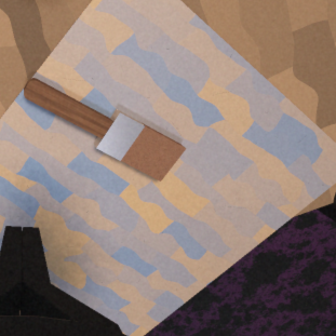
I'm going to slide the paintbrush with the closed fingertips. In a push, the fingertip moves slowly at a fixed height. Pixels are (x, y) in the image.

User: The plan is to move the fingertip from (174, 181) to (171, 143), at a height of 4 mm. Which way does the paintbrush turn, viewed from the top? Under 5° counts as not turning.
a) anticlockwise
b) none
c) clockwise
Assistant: a
